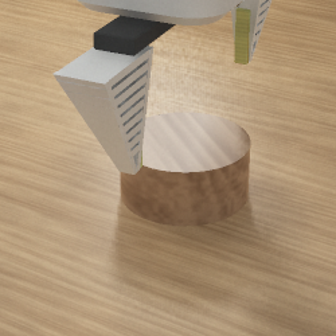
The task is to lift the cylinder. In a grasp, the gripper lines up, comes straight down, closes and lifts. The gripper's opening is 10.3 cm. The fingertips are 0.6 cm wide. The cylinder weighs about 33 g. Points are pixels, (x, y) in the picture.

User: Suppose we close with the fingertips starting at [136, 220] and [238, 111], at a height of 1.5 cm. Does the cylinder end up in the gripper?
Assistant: Yes.
